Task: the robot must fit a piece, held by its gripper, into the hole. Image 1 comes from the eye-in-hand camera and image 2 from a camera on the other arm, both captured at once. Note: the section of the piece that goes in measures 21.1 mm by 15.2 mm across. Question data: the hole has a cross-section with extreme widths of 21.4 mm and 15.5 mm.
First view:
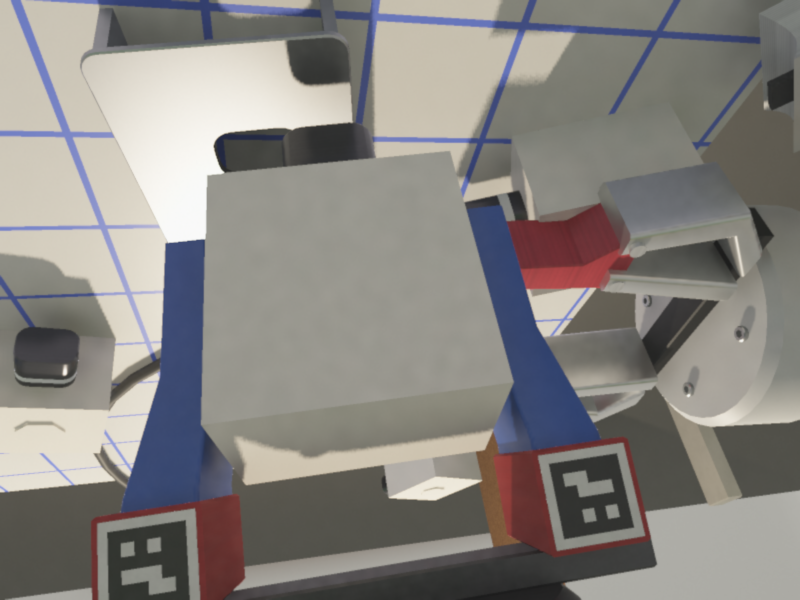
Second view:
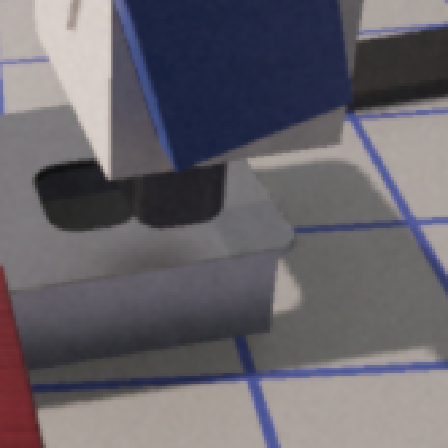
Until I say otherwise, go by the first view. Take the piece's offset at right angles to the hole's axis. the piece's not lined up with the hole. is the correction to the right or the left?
to the left
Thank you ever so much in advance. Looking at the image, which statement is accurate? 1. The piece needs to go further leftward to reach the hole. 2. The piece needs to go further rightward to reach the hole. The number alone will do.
1
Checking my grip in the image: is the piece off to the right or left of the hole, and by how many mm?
Right, 16 mm
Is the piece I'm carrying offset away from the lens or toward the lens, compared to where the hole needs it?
It's offset toward the lens.
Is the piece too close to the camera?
Yes.
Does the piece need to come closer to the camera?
No.
